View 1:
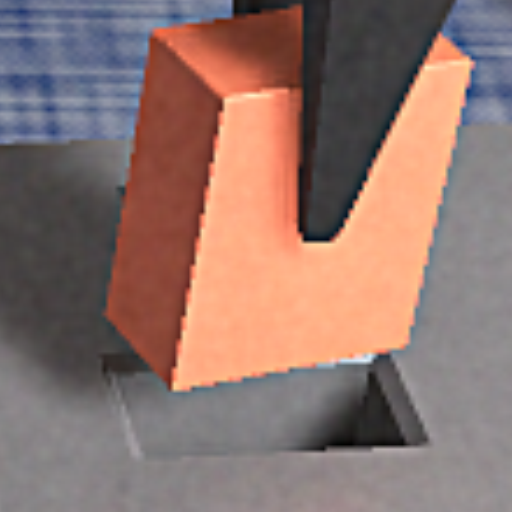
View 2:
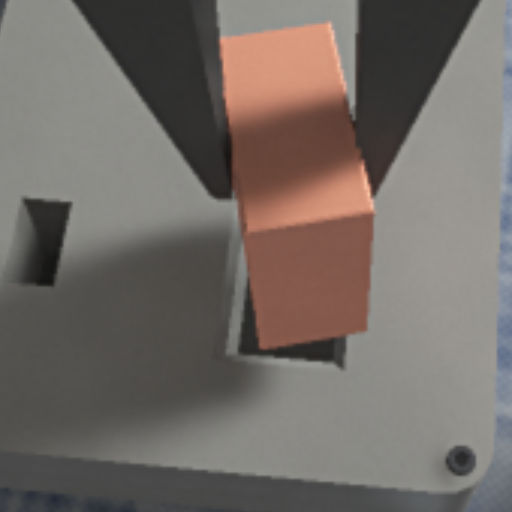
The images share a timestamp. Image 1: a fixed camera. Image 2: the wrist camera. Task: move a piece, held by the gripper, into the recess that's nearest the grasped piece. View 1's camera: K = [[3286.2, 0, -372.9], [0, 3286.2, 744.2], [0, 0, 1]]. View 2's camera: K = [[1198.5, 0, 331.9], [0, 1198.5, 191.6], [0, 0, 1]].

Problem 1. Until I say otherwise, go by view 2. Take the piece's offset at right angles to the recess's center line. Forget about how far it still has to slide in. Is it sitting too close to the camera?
Yes
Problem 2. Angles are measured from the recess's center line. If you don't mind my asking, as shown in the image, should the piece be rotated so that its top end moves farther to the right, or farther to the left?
Its top end should move 2° farther to the right.
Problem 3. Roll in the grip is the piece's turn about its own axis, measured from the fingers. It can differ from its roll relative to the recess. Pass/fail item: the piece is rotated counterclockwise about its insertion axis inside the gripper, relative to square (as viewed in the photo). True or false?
True
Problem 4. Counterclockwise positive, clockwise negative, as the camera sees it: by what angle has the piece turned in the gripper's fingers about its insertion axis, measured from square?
10°
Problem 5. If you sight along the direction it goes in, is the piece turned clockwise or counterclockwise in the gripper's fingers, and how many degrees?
Counterclockwise, 10 degrees
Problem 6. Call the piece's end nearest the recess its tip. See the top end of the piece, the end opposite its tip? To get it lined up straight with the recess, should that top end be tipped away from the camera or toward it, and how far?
Toward the camera, 2 degrees.
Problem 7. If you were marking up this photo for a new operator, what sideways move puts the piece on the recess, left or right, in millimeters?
Left, 1.3 mm
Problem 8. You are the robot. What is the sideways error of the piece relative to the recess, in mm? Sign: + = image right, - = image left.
+1.3 mm
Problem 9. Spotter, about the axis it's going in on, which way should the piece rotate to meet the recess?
Clockwise
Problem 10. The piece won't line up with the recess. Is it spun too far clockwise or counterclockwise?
It's spun 16° too far counterclockwise.
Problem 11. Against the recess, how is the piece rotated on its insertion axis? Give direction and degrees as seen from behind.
Anticlockwise 16°
